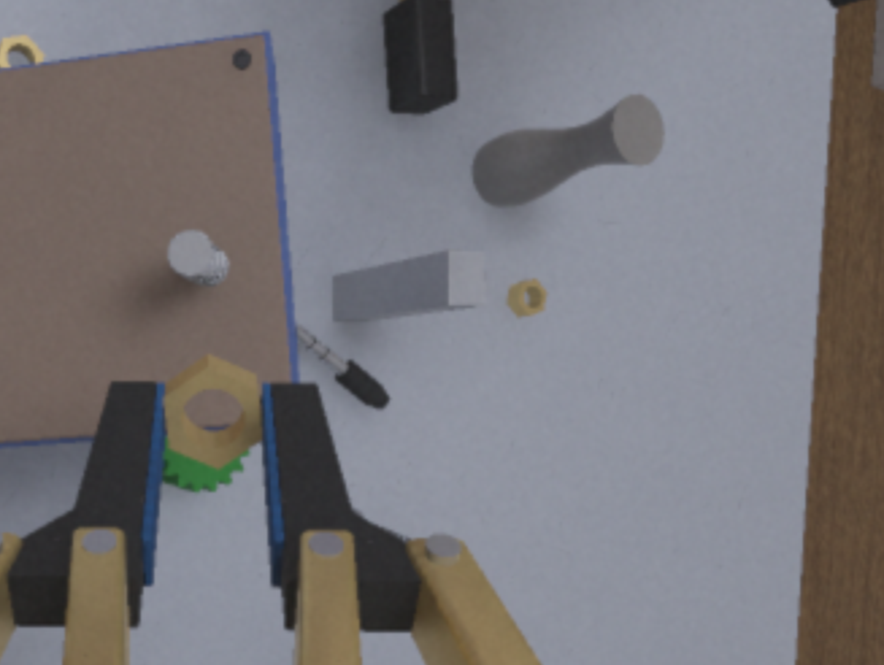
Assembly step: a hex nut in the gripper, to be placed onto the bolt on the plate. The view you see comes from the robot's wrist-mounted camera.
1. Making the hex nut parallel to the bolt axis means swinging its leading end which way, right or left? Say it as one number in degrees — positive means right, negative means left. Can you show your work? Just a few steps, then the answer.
Leading end at [213, 402]
10 mm back along its center line: [213, 422]
If it were straight, that would be at [206, 406]
The difference has a component of 6.4 px right
At about 5.93 px/mm, that's 6.4 / 5.93 = 1.1 mm
Its rear end leans asin(1.1 / 10) = 6° that way, so its leading end points left
Answer: 6

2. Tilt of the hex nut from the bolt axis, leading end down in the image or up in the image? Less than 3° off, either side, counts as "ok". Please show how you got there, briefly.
Leading end at [213, 402]
10 mm back along its center line: [213, 422]
If it were straight, that would be at [206, 406]
The difference has a component of 16.0 px down in the image
At about 5.95 px/mm, that's 16.0 / 5.95 = 2.7 mm
Its rear end leans asin(2.7 / 10) = 16° that way, so its leading end points up in the image
Answer: Up

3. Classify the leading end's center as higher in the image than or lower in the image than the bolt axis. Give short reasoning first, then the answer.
Leading end at [213, 402], bolt at [190, 253]
Gap along the axis ≈ 27.6 mm
Pushed straight on, it lands at [228, 395]
Its miss has a component of 141.9 px down in the image
Scale that way ≈ 4.83 px/mm
Offset = 141.9 / 4.83 = 29.4 mm
Answer: Lower

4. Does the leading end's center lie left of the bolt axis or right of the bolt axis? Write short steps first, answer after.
Leading end at [213, 402], bolt at [190, 253]
Gap along the axis ≈ 27.6 mm
Pushed straight on, it lands at [228, 395]
Its miss has a component of 38.4 px right
Scale that way ≈ 4.78 px/mm
Offset = 38.4 / 4.78 = 8.0 mm
Answer: Right
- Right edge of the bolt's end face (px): [213, 253]
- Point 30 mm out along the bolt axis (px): [166, 235]
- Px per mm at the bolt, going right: 4.8
